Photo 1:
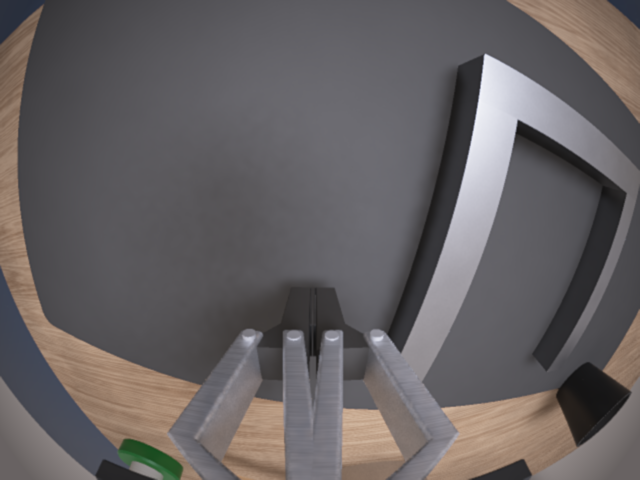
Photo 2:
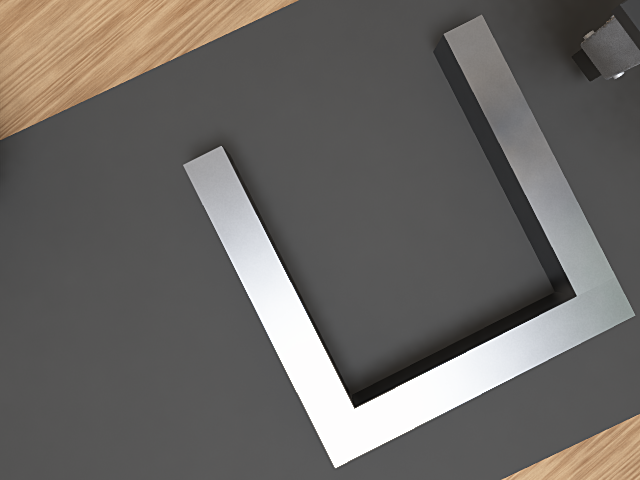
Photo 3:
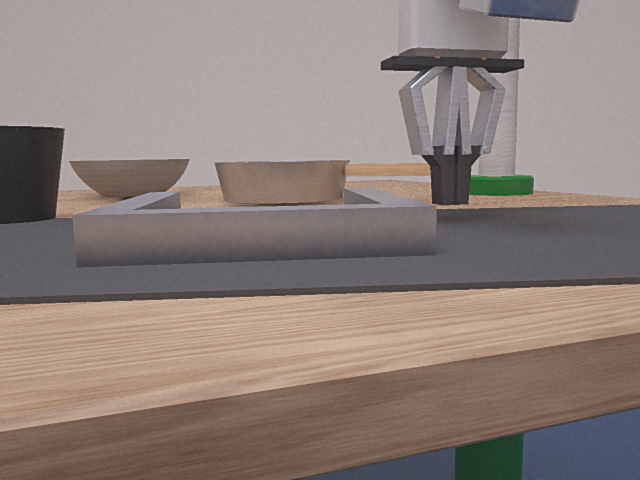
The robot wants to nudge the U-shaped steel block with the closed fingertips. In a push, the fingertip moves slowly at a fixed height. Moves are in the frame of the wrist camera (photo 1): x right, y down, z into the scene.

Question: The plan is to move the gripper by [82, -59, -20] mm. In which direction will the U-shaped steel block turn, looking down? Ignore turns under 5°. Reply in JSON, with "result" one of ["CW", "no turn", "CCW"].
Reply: {"result": "CW"}
